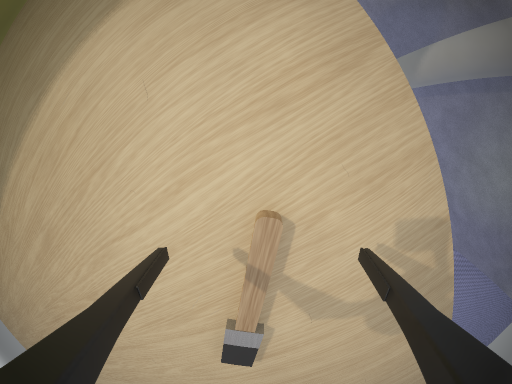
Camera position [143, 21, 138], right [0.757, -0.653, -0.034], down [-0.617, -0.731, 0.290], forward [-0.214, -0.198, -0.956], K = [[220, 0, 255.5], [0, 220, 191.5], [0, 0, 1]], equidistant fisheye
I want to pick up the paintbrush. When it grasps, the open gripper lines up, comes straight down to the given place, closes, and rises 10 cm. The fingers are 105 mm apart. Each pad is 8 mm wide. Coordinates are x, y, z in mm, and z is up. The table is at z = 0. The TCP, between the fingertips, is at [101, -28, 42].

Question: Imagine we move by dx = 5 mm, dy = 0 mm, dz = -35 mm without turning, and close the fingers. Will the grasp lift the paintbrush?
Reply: Yes.

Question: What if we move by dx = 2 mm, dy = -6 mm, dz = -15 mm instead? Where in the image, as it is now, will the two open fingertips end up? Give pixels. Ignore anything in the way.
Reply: [185, 245] and [356, 244]

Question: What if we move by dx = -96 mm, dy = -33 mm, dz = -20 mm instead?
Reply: [145, 316] and [263, 329]

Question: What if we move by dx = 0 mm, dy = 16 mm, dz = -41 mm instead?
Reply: [174, 206] and [325, 207]
